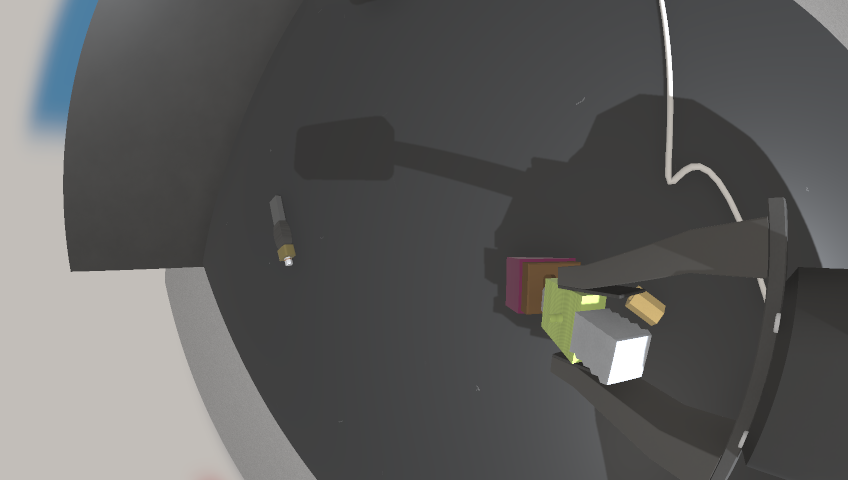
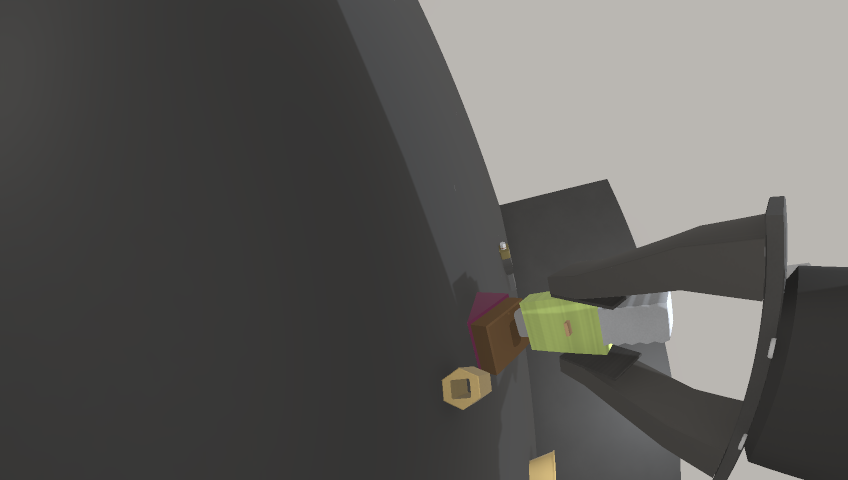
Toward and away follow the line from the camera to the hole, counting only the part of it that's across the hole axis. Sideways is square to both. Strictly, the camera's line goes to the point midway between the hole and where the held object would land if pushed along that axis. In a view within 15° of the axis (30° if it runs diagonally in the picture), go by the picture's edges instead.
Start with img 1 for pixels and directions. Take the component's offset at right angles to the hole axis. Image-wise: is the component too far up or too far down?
Too far down

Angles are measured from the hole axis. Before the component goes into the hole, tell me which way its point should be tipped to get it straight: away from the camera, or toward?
Away

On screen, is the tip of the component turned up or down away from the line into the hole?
up

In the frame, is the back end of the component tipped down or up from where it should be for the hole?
down

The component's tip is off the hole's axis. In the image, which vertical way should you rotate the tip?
Down
